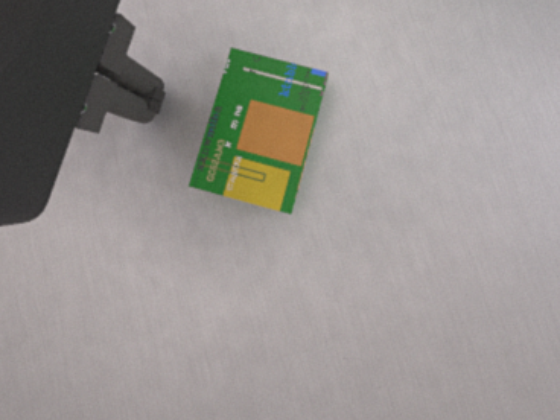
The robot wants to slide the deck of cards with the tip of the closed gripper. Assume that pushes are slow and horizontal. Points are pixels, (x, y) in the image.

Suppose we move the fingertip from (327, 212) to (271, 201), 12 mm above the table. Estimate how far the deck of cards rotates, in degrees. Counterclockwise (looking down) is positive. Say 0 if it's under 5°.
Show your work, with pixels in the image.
In the image, it goes mostly left.
The center of mass is at (261, 129).
The push's line passes below the center of mass.
Pushing left, below the center of mass, turns it clockwise.
Answer: -20
